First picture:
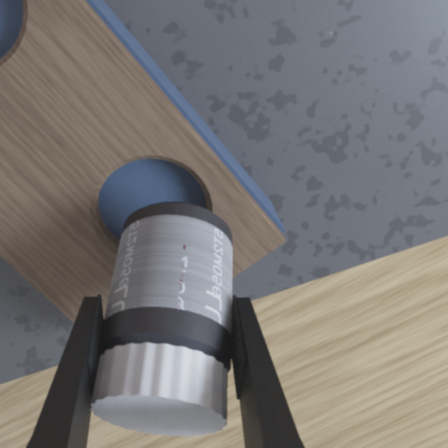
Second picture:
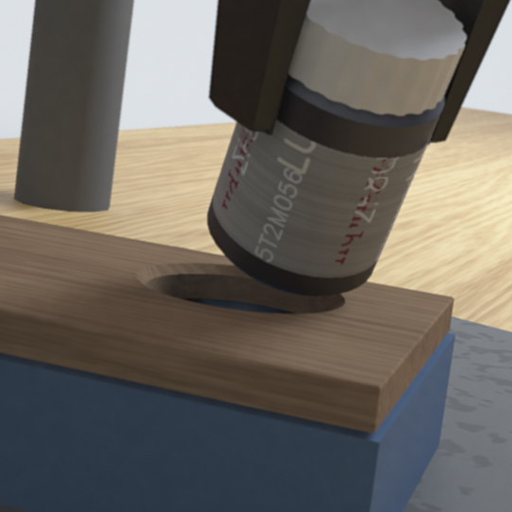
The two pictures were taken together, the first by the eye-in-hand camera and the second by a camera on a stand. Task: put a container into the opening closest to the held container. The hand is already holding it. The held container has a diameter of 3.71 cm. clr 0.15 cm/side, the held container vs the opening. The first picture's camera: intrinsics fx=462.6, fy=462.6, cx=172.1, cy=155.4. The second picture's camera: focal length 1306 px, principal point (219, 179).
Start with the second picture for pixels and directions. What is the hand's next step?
Swing the container's tail end 10° left and 26° away from the camera, pivoting on its leading end. Shift the container 8.9 mm left and 3.6 mm toward the camera. Then guide it straight in.
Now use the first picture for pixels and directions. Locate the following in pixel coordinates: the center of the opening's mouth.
(151, 212)
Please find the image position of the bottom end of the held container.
(177, 231)
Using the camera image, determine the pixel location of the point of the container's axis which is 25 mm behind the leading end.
(170, 300)
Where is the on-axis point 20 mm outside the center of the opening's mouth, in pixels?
(149, 241)
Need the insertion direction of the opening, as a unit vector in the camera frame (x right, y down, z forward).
[-0.01, -0.33, 0.94]
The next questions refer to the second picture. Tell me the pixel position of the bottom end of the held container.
(288, 244)
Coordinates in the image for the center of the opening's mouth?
(240, 286)
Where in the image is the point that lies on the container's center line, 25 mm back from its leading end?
(325, 148)
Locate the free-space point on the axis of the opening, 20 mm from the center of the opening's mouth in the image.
(252, 193)
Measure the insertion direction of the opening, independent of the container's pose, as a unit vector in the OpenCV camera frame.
[-0.12, 0.98, 0.13]
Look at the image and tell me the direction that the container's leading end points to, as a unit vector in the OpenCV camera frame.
[-0.26, 0.80, 0.54]
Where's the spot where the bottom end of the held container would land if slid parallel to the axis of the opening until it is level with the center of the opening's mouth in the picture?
(283, 288)
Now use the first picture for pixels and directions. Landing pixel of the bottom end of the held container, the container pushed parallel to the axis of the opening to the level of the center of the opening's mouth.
(177, 218)
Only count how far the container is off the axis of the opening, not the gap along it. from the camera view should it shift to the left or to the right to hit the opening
to the left
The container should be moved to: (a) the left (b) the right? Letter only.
a
